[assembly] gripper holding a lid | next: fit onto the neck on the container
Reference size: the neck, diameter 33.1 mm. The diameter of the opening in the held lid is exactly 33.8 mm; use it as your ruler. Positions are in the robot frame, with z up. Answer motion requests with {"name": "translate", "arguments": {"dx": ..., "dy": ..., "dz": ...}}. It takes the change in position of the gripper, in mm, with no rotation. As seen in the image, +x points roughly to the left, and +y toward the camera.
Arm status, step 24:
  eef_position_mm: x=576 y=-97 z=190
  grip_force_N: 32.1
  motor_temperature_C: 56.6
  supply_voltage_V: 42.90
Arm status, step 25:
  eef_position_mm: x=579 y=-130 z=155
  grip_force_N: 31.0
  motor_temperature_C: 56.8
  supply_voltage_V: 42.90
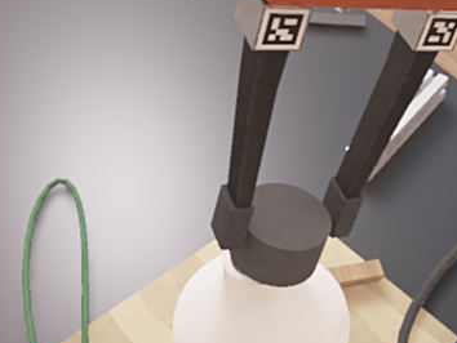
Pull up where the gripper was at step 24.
x=576 y=-97 z=190
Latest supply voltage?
42.90 V
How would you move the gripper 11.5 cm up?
{"name": "translate", "arguments": {"dx": 0, "dy": 0, "dz": 115}}
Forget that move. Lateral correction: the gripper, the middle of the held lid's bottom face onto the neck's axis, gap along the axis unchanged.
{"name": "translate", "arguments": {"dx": 6, "dy": -4, "dz": 0}}
